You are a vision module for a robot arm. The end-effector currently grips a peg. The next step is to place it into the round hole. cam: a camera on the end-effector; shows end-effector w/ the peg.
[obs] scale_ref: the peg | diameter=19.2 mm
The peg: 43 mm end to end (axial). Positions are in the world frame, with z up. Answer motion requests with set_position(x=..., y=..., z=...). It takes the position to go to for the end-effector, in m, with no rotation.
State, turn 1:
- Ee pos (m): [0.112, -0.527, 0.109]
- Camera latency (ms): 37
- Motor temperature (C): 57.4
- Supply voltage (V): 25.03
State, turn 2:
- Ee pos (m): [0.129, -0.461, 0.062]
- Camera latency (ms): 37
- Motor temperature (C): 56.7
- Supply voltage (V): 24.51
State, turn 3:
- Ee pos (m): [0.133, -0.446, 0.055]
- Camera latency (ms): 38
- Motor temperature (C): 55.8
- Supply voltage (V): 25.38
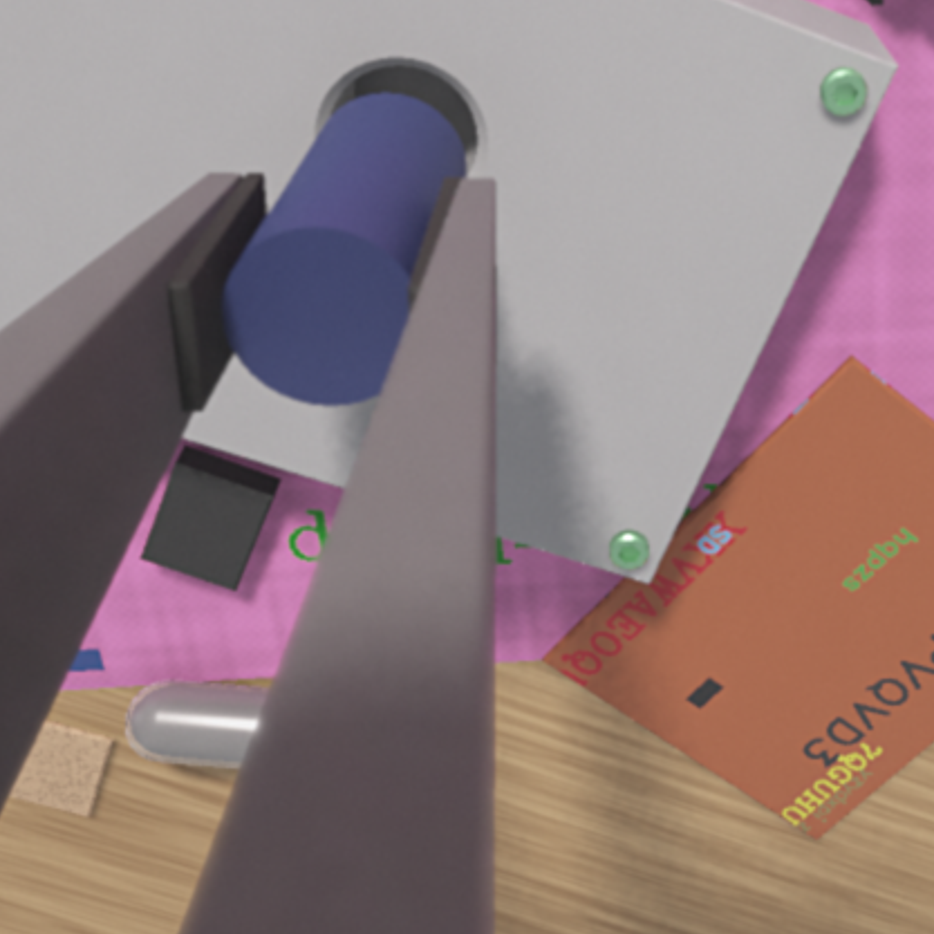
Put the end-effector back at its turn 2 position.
set_position(x=0.129, y=-0.461, z=0.062)
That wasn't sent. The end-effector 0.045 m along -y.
set_position(x=0.133, y=-0.491, z=0.055)
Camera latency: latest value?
38 ms
